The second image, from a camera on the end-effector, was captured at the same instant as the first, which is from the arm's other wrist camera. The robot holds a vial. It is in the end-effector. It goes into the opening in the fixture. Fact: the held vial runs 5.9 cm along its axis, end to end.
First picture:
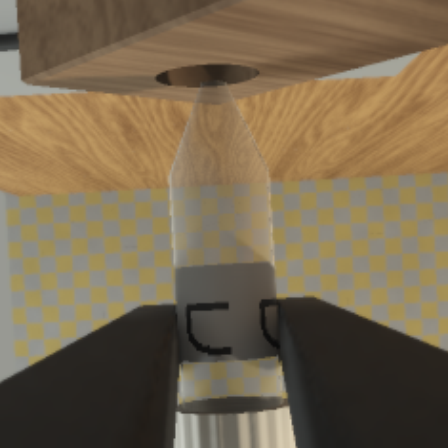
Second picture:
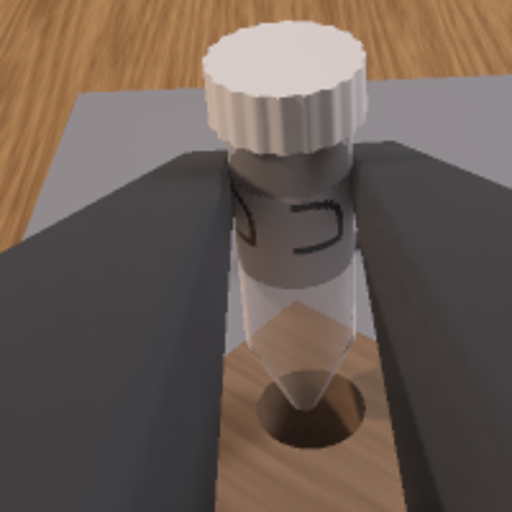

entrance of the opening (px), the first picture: (207, 76)
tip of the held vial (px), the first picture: (213, 83)
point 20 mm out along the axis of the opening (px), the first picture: (214, 201)
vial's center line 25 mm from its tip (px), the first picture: (222, 239)
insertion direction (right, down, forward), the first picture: [-0.05, -1.00, -0.03]
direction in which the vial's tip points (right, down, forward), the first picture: [-0.06, -1.00, 0.01]
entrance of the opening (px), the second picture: (311, 407)
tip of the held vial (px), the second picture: (304, 400)
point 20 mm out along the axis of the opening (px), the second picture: (306, 305)
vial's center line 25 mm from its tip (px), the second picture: (297, 274)
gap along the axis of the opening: 1.1 mm
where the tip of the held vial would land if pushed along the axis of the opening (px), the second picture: (305, 406)
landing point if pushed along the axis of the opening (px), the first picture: (213, 76)

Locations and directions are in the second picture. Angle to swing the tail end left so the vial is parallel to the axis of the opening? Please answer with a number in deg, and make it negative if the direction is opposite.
0

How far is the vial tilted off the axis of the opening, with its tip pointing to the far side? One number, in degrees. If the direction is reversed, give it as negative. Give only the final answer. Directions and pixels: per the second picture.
2

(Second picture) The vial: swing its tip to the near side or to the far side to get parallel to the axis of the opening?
near side

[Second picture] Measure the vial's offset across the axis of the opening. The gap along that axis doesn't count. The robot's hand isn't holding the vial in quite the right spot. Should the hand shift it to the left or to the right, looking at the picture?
It should shift it to the right.

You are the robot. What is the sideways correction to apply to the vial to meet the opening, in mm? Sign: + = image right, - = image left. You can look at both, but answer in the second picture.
+0.9 mm

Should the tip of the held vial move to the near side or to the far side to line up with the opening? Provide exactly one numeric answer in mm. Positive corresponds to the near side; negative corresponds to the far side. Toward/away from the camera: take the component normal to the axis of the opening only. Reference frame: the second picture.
0.3
